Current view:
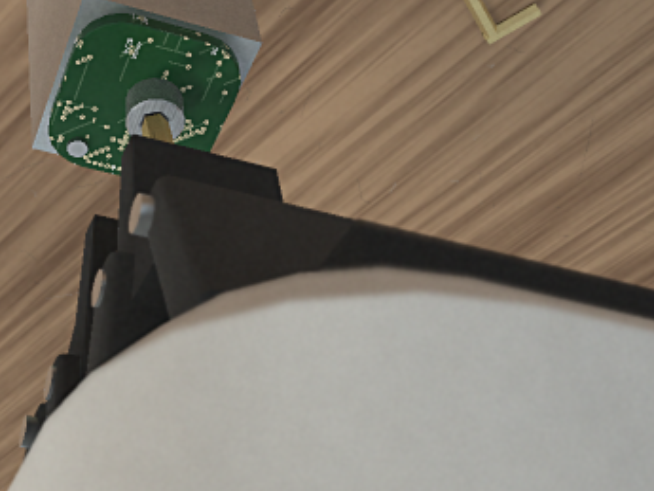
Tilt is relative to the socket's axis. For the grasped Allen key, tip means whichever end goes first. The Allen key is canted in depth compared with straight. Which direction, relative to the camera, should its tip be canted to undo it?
Toward the camera

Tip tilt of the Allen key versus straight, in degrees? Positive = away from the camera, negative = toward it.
+9°

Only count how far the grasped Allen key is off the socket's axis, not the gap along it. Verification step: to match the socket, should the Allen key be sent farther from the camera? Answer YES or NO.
YES

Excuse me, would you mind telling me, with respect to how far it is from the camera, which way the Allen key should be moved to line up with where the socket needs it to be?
Farther from the camera

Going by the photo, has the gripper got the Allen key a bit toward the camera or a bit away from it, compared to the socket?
A bit toward the camera, 4.2 mm.
